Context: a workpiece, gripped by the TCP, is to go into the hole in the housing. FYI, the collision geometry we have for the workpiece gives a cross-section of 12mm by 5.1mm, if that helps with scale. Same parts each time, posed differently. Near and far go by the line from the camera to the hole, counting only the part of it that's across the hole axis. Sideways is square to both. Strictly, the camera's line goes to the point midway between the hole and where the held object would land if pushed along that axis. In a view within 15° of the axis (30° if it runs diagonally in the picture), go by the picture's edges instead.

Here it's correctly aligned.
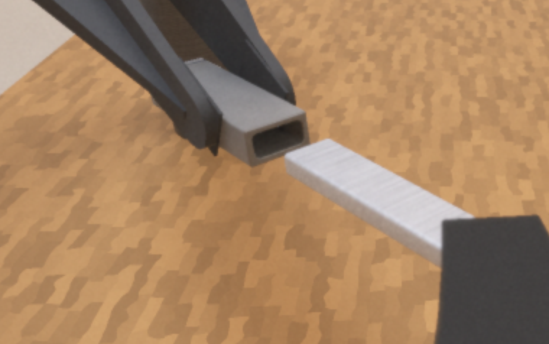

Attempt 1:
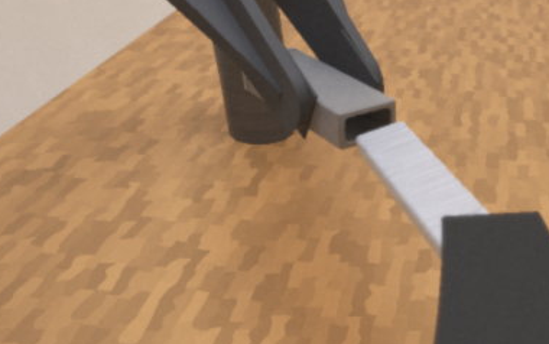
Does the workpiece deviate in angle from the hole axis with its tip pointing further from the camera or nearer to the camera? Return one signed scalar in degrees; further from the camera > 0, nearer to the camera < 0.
12

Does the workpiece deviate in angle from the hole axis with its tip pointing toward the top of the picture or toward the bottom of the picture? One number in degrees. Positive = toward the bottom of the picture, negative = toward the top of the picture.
-10

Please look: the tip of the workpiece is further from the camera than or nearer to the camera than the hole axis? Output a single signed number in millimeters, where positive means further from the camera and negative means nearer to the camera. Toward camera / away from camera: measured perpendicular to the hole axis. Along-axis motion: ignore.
1

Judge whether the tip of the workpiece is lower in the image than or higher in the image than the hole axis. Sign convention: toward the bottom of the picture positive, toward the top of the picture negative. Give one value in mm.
1

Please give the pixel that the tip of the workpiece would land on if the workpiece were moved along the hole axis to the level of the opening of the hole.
(369, 130)

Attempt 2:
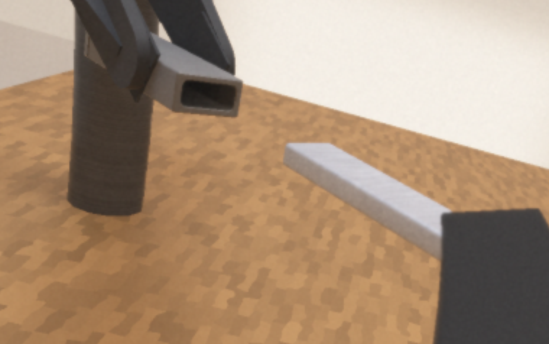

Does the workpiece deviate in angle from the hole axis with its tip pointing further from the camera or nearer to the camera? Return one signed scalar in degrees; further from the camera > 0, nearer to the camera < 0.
0

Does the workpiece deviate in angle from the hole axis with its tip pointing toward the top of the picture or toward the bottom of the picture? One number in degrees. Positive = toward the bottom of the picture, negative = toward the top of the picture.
0

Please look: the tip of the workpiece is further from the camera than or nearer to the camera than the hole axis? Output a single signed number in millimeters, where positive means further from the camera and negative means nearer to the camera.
10

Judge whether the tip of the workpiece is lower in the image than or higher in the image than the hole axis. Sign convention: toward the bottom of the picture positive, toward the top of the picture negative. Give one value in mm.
0

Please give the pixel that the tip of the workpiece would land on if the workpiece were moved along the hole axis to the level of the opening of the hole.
(242, 116)

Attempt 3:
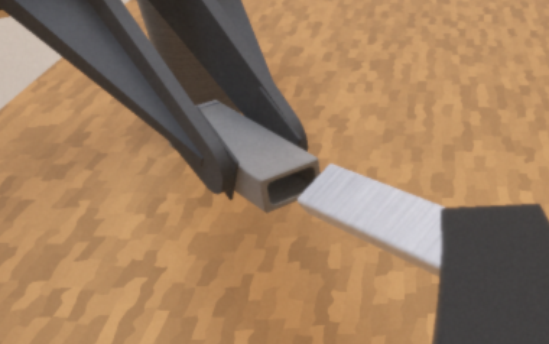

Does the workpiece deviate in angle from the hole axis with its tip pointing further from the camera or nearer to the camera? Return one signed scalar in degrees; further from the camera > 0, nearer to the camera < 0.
7

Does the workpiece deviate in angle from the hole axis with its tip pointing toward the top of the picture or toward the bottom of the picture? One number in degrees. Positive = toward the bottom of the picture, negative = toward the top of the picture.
5

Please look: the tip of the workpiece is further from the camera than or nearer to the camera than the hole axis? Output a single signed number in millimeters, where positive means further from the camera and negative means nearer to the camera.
-2

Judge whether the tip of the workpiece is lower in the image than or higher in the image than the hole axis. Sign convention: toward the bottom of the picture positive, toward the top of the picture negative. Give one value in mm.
-3

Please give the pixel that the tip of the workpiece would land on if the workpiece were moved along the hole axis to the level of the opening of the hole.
(293, 172)

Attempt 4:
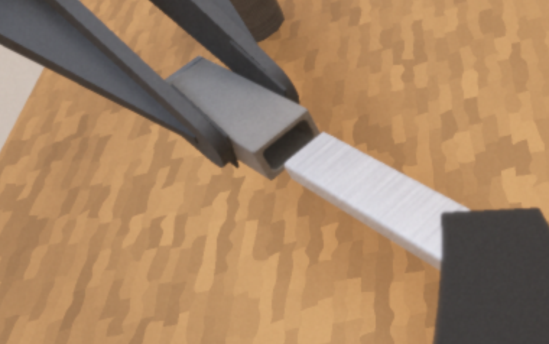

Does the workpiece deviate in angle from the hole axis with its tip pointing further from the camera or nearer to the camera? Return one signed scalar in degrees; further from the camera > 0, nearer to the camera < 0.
0

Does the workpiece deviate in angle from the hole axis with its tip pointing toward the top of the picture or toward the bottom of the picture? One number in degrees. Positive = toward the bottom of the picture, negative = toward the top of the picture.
0

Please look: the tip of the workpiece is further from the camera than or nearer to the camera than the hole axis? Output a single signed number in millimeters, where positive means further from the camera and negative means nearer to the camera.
0

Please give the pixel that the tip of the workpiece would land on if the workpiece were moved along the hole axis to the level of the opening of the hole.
(290, 145)

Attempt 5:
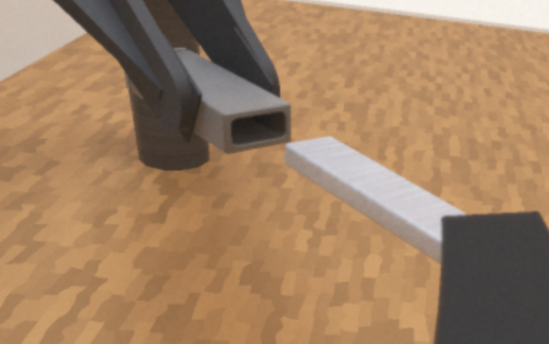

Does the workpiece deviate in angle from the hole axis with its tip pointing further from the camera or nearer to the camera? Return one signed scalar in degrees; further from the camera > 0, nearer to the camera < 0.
-1

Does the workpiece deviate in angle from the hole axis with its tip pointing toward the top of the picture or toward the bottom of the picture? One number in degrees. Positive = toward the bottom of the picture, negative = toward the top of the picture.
-1

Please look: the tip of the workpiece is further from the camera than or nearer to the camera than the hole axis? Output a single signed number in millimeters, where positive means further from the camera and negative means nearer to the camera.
7

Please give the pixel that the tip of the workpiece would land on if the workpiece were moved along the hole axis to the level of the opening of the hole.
(287, 137)

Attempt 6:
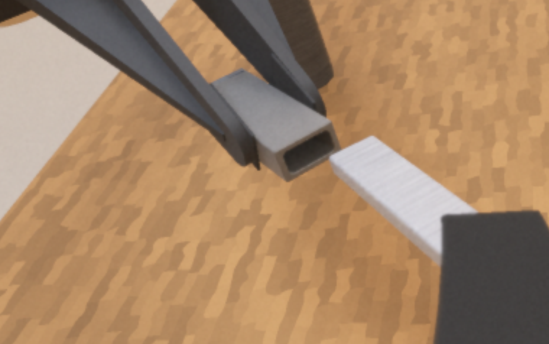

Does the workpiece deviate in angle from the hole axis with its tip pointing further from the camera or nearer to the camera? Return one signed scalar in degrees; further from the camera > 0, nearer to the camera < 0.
6

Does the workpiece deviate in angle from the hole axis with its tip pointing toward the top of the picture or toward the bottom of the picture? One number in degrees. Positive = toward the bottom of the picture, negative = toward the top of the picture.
-4

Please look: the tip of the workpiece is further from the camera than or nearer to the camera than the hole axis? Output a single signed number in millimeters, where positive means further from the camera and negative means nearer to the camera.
2

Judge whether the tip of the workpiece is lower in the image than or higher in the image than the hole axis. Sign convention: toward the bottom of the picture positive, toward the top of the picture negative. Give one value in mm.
-5

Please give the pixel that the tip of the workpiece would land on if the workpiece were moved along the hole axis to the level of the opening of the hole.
(328, 138)

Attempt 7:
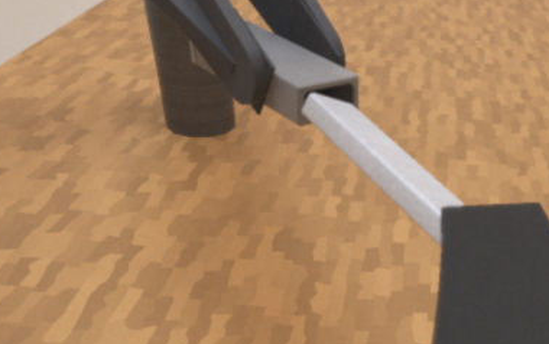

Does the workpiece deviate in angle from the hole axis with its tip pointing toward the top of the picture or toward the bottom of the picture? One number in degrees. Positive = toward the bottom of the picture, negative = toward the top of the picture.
-9

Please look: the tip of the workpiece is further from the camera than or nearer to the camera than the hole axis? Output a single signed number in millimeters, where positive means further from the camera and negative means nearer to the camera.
-3

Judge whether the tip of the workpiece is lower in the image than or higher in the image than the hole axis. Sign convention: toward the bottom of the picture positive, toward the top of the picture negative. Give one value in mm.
2

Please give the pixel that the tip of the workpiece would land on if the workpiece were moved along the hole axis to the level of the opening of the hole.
(317, 103)
